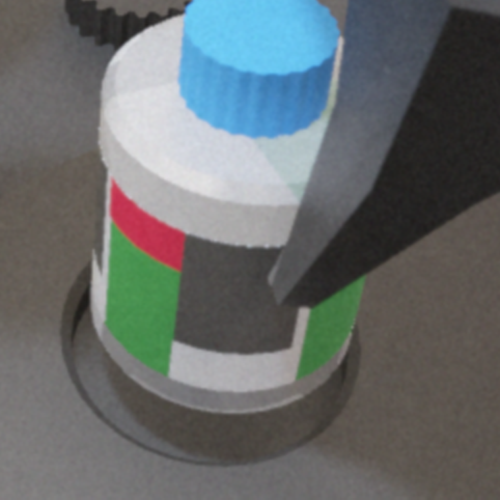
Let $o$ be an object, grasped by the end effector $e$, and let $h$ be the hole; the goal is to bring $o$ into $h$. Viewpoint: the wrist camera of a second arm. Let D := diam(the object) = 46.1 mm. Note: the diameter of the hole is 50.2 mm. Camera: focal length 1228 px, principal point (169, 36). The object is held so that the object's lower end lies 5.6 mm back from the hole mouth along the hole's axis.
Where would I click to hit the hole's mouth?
(211, 330)

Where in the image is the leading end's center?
(220, 310)

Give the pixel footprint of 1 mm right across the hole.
5.6

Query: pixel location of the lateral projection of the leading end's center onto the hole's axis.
(213, 311)

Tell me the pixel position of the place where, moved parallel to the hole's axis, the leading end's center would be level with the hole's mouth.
(217, 329)

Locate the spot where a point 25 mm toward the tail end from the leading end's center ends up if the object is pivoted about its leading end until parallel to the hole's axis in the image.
(235, 214)

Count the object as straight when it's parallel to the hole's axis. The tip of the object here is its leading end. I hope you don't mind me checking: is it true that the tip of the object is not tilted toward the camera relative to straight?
No

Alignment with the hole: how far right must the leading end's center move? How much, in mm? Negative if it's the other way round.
-1.2

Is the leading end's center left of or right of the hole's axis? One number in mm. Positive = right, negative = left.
1.2
